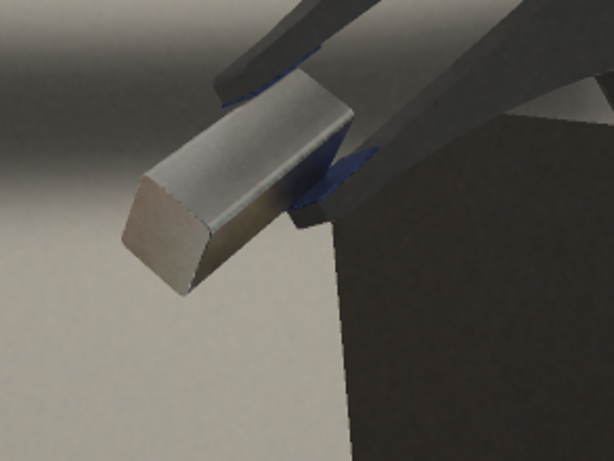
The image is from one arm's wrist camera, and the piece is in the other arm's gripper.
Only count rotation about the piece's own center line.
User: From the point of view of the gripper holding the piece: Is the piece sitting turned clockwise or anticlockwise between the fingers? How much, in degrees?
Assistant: Clockwise, 31°
